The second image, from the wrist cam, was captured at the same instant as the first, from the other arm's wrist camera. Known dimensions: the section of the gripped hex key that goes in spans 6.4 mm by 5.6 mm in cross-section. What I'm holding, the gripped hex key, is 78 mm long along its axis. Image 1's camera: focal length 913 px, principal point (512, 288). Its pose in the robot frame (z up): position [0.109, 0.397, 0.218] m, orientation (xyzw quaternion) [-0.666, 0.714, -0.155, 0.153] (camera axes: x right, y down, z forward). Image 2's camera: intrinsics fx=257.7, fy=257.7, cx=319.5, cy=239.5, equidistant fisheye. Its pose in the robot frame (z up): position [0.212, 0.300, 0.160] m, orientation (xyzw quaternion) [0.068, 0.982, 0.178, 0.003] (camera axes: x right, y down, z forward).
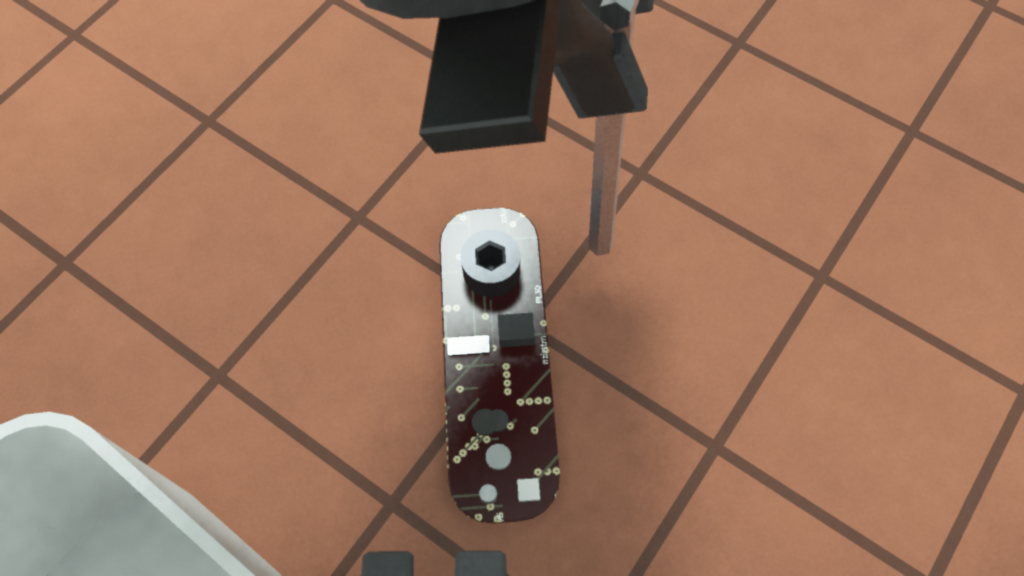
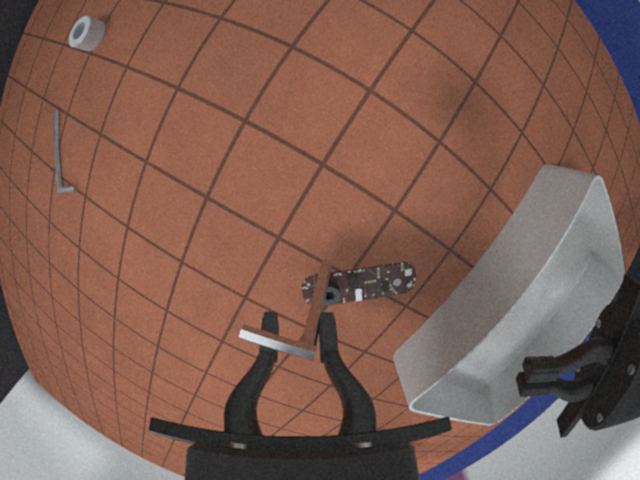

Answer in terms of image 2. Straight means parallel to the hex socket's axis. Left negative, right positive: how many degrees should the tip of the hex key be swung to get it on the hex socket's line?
-8.4°
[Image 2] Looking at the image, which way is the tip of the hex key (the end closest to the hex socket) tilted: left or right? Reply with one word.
right
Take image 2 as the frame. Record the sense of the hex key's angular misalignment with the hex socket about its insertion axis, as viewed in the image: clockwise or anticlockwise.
clockwise
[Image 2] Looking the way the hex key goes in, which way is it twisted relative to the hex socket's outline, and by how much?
Clockwise, 22.0°
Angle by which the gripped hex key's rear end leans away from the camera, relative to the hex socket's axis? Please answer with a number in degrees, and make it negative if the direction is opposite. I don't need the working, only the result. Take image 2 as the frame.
1.1
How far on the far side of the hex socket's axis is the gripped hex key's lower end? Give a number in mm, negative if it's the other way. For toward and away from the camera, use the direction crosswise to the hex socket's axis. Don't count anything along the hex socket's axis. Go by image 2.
-28
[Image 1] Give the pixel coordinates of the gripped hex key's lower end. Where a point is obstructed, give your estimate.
(600, 246)
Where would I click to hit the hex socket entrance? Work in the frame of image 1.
(490, 255)
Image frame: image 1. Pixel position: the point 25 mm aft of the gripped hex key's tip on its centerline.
(605, 182)
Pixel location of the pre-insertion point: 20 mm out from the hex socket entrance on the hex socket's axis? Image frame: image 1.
(487, 216)
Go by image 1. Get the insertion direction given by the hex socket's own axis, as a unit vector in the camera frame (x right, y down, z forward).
[0.01, 0.42, 0.91]
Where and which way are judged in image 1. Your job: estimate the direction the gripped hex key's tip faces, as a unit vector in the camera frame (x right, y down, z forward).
[0.04, 0.55, 0.83]
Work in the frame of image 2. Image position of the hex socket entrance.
(329, 296)
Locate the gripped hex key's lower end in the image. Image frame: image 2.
(326, 262)
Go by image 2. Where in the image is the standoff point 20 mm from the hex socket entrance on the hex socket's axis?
(331, 313)
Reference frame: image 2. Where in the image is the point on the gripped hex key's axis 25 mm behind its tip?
(322, 283)
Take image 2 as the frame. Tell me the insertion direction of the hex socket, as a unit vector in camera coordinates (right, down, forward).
[-0.02, -0.35, 0.94]
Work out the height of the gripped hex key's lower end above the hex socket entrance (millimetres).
4
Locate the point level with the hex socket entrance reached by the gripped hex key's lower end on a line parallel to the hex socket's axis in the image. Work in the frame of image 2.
(326, 260)
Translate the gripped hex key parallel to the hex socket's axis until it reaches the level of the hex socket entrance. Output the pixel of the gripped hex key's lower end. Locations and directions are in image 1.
(599, 253)
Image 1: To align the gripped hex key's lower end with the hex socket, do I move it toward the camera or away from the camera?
toward
